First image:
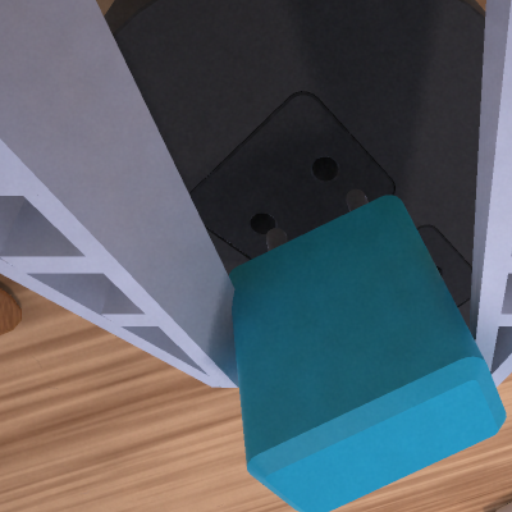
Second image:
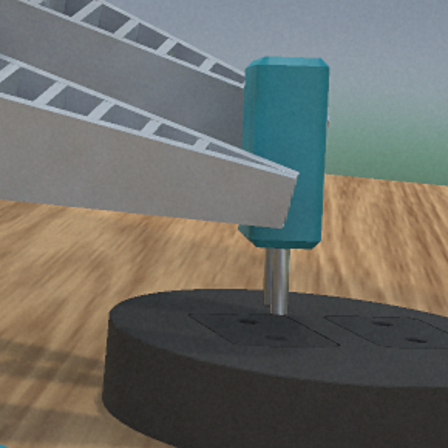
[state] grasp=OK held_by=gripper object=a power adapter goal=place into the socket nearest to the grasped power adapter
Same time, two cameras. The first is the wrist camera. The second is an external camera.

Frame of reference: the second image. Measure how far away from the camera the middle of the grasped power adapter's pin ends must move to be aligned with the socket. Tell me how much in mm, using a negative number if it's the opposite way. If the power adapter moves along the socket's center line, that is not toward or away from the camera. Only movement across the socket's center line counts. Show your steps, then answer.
The second image: tip at [274, 310], socket at [261, 329]
The first image: tip at [315, 216], socket at [293, 198]
Let g be the gap along the axis, d the offset away from the second image's camera, and s the offset to the right in the second image
s ≈ 2.8 mm
In the second image it looks 5.3 mm out along the axis: 0.98 g + 0.2 d = 5.3
In the first image it looks 4.0 mm across the axis (right is positive): 0.97 d + 0.24 s = 4.0
Solving: g = 4.7 mm, d = 3.4 mm
Final answer: -3.4
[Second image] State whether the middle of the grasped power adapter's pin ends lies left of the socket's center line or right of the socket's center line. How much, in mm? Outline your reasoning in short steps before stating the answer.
Tip at [274, 310], socket at [261, 329]
Gap along the axis ≈ 4.7 mm
Pushed straight in, it lands at [272, 328]
Its miss has a component of 10.8 px right
Scale that way ≈ 3.83 px/mm
Offset = 10.8 / 3.83 = 2.8 mm
Final answer: 2.8 mm right
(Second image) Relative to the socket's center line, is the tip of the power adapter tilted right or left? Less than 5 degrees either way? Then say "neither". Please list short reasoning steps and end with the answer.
Tip at [274, 310]
50 mm back along its center line: [283, 119]
If it were straight, that would be at [294, 120]
The difference has a component of 11.3 px left
At about 3.9 px/mm, that's 11.3 / 3.9 = 2.9 mm
Its tail end leans asin(2.9 / 50) = 3° that way, so its tip points right
Final answer: neither
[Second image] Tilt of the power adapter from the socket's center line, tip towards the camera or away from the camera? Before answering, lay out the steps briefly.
If it were straight, the power adapter would be seen about 79° from end-on
It's seen about 83° from end-on
Its tail end leans 83 - 79 = 4° away from the camera, so its tip points towards the camera
Final answer: towards
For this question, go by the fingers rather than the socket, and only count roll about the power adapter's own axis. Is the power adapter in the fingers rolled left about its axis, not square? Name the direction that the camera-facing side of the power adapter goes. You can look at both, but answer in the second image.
no
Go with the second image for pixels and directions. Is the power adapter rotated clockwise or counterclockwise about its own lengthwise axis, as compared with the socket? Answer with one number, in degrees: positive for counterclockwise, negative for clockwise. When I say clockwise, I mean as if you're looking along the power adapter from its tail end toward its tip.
-17
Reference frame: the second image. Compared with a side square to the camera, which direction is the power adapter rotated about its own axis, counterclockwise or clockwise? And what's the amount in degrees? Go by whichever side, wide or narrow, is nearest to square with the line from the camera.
7 degrees counterclockwise
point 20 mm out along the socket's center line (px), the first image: [302, 255]
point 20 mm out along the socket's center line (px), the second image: [269, 254]
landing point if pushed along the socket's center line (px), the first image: [313, 204]
